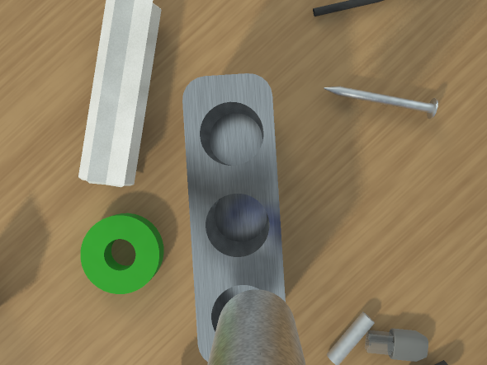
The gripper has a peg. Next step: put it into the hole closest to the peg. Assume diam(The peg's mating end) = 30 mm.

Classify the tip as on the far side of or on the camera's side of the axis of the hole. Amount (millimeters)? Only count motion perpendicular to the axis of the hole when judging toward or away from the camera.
Camera's side, 10.7 mm

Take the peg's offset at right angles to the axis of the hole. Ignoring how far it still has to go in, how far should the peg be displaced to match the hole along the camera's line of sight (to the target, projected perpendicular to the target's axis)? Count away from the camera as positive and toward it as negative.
+10.7 mm

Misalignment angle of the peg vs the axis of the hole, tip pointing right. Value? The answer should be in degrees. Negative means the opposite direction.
0.0
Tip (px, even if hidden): (256, 326)
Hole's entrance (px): (243, 316)
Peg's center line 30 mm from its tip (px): (256, 362)
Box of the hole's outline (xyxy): [211, 285, 275, 348]
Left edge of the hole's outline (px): (211, 315)
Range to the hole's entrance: 21.5 cm
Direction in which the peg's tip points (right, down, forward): [0.00, 0.00, 1.00]
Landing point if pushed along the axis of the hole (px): (256, 295)
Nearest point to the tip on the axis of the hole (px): (240, 353)
